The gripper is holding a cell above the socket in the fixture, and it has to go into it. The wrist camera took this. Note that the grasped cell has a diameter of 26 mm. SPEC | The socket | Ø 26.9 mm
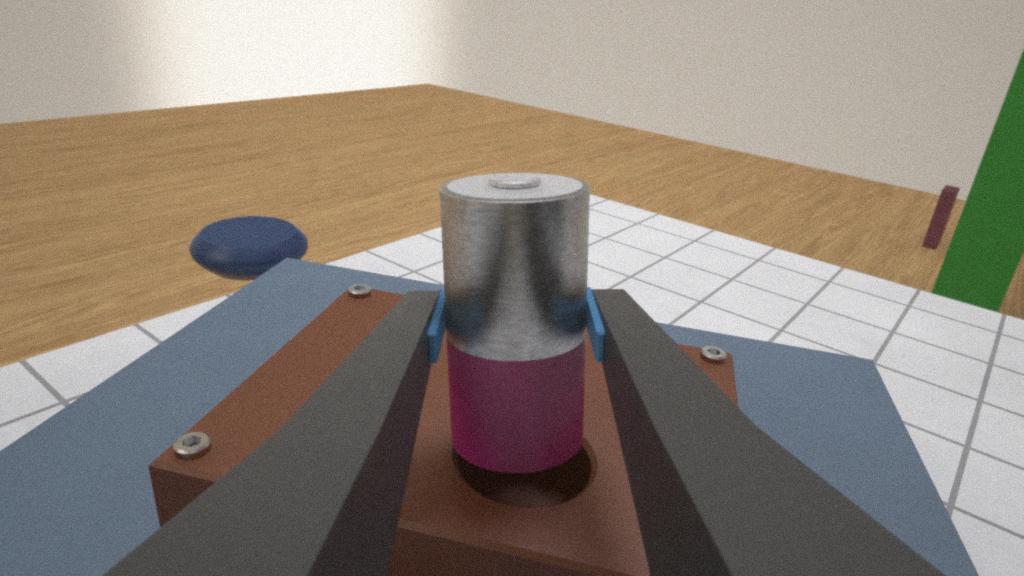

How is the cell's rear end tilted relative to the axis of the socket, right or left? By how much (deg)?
Left, 5.4 degrees

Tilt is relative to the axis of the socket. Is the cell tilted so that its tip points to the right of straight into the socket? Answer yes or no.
yes

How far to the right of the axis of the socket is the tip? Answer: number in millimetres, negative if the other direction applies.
-1.9

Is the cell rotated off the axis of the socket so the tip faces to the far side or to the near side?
Near side

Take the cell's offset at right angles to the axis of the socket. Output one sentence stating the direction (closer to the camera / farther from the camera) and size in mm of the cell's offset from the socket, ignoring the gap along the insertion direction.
The cell is 1.2 mm farther from the camera.

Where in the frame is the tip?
[517, 435]

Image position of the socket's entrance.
[524, 455]

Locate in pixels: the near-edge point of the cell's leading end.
[512, 474]

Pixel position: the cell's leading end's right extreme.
[583, 437]

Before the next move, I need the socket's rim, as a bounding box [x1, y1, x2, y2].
[457, 415, 592, 503]

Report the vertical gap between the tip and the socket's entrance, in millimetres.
3.7 mm

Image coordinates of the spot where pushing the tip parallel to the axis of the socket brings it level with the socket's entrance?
[515, 450]

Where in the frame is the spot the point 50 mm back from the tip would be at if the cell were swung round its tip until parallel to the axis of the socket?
[541, 192]
